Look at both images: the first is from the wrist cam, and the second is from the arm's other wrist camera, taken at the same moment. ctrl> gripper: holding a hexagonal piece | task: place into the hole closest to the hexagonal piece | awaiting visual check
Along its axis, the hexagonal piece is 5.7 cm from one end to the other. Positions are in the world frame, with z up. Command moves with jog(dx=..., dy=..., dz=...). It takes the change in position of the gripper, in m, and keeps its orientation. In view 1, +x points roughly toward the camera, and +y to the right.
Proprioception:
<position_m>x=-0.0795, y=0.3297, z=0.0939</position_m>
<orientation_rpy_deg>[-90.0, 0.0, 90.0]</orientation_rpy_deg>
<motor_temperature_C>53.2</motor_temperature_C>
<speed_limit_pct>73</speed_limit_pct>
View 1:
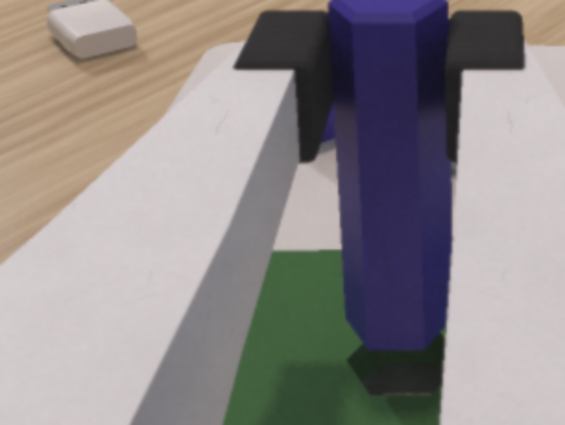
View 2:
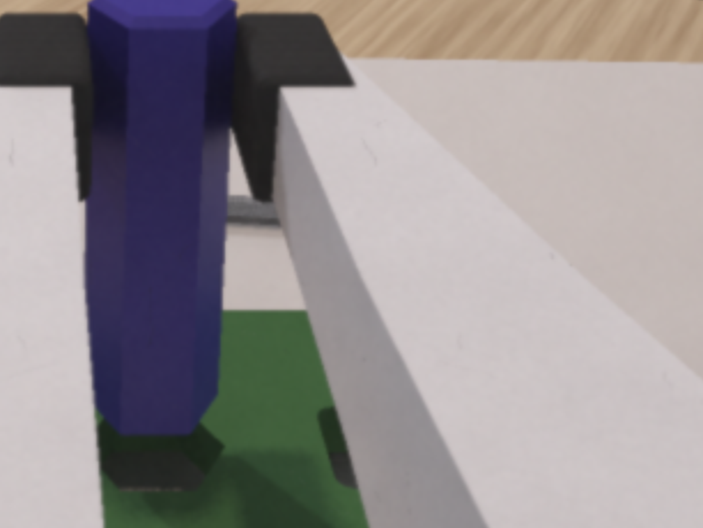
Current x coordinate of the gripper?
-0.0795
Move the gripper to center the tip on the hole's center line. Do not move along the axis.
jog(dx=0.0000, dy=0.0006, dz=0.0000)
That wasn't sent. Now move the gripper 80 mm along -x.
jog(dx=-0.0800, dy=0.0000, dz=0.0000)
